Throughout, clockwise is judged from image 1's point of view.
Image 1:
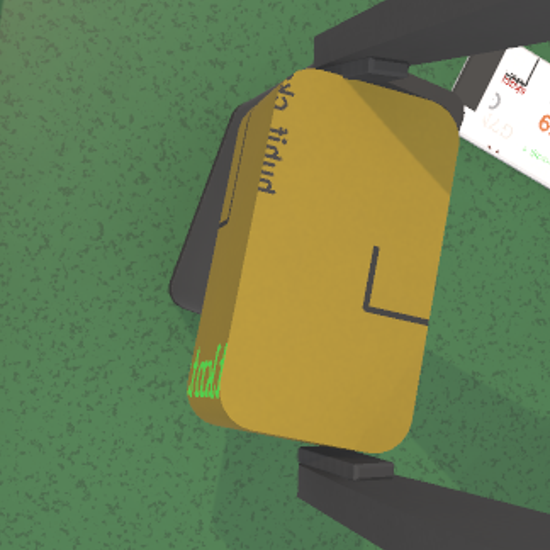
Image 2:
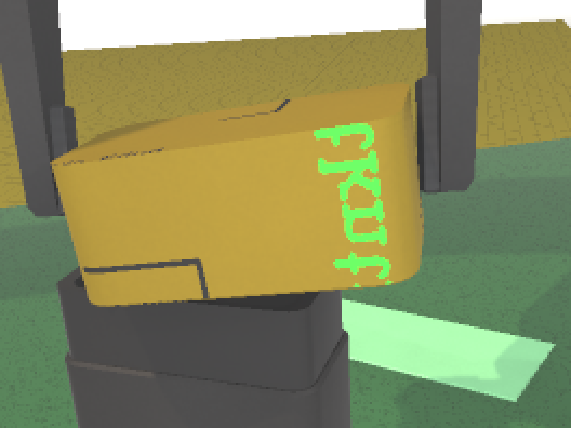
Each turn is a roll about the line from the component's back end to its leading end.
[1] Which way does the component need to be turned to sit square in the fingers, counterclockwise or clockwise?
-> Counterclockwise
